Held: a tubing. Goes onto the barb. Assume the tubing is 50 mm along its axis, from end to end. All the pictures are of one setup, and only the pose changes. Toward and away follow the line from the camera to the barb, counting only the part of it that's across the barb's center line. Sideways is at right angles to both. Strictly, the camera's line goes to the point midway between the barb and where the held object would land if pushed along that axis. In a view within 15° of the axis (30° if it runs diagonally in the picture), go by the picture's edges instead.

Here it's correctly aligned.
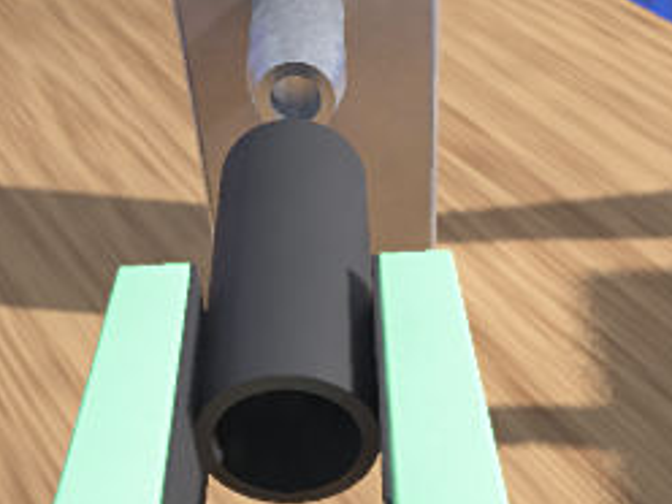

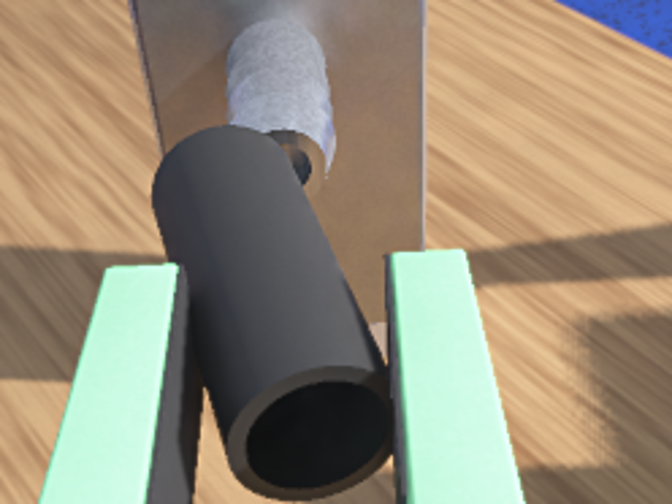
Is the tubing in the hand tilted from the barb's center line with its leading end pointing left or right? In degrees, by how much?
left, 12°
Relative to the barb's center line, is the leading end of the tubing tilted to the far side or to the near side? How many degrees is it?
far side, 1°
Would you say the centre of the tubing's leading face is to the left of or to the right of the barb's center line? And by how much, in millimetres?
left, 8.5 mm

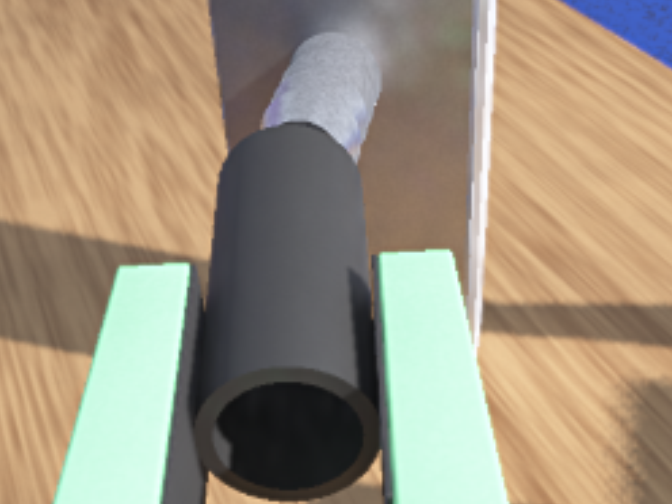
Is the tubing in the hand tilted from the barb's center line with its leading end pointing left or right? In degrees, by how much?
left, 11°
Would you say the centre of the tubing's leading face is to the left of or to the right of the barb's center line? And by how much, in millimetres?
right, 0.1 mm

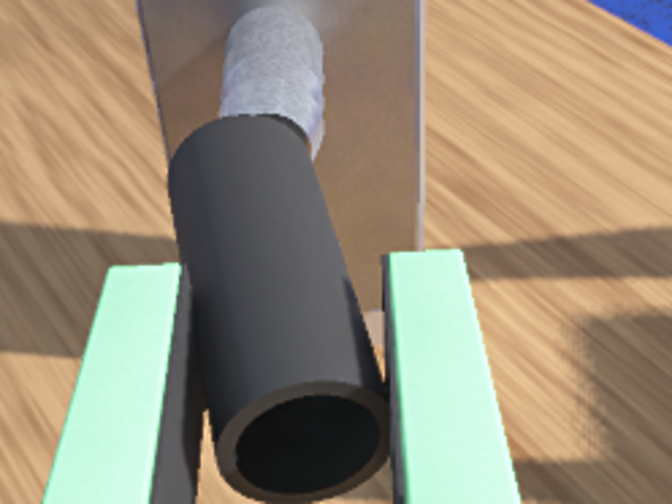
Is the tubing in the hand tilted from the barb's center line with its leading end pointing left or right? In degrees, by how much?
left, 11°
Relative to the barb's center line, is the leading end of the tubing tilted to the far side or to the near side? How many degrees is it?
near side, 1°
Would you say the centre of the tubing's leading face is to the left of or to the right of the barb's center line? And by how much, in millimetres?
left, 3.8 mm

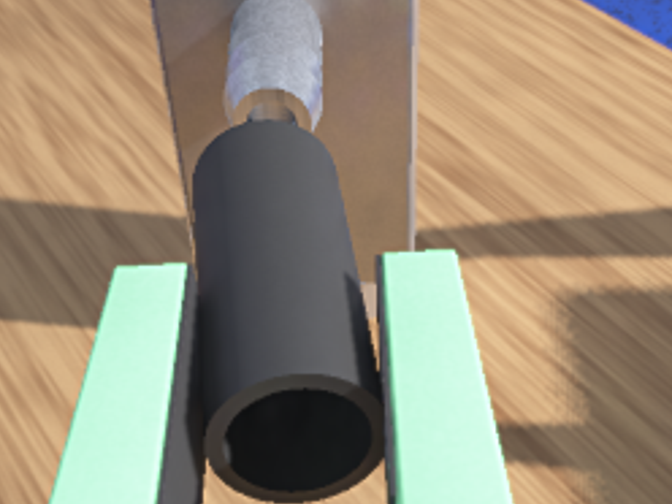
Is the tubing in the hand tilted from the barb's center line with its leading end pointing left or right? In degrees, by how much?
left, 6°
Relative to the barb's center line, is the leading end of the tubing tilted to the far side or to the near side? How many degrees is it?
far side, 1°
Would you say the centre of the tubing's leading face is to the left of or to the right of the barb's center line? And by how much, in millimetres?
left, 0.5 mm

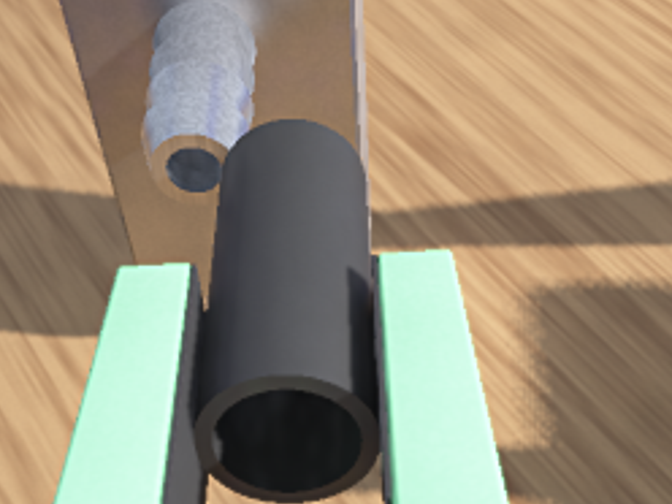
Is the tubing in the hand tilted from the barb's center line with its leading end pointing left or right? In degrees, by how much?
right, 1°
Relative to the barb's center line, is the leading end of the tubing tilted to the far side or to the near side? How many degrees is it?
far side, 7°
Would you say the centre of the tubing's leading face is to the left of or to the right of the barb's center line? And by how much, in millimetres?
right, 13.9 mm

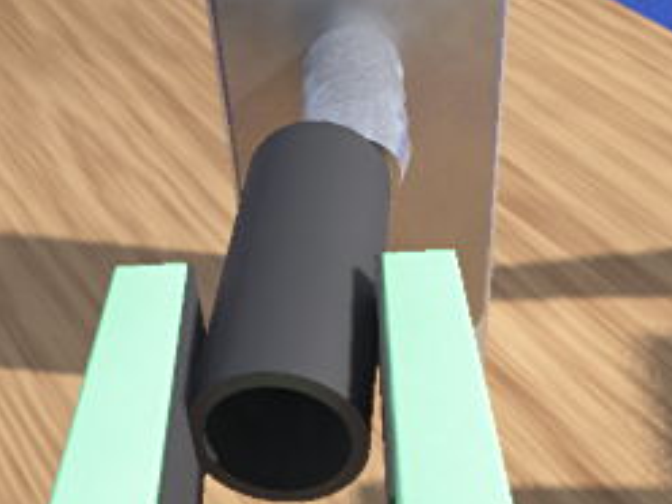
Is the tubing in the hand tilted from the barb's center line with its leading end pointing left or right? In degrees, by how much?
right, 5°
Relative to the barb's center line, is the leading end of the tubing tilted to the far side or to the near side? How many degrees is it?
far side, 1°
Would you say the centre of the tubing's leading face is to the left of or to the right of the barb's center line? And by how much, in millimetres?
left, 5.3 mm

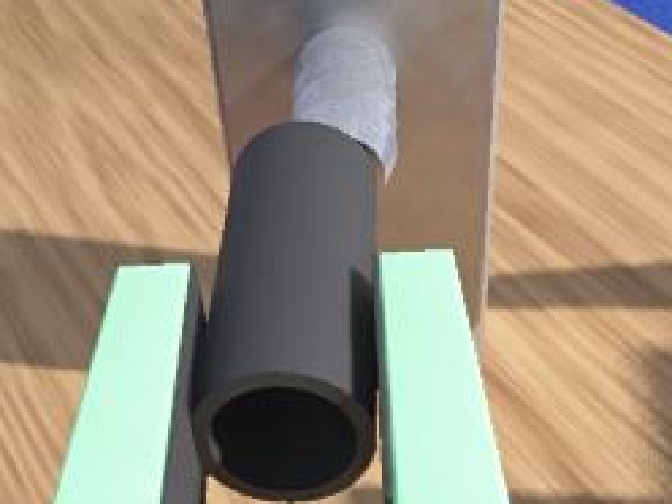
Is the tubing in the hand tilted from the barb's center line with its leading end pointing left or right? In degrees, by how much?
0°
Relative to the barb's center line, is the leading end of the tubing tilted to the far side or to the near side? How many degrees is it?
0°
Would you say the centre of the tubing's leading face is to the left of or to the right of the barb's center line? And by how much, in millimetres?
left, 5.0 mm
